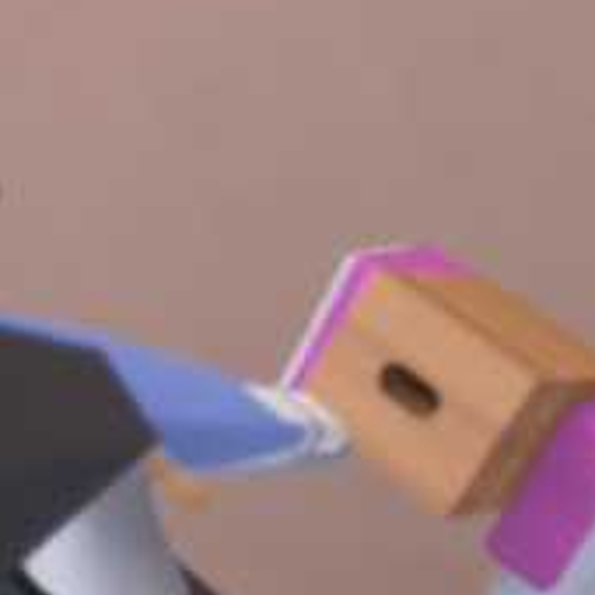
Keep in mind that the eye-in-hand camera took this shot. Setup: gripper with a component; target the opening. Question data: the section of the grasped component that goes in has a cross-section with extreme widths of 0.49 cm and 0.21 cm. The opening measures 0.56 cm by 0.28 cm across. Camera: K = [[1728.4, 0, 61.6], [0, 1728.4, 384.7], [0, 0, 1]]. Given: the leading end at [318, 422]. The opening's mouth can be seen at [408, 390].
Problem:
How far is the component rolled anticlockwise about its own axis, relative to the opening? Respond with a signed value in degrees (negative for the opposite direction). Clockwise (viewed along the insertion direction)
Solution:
-1
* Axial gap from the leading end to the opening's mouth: 19.6 mm
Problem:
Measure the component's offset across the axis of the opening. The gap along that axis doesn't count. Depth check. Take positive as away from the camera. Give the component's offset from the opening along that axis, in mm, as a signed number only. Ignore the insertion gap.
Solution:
-2.6
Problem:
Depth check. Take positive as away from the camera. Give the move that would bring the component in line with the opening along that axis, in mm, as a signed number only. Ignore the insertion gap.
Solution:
+2.6
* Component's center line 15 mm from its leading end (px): [192, 407]
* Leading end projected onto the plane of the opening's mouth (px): [441, 415]
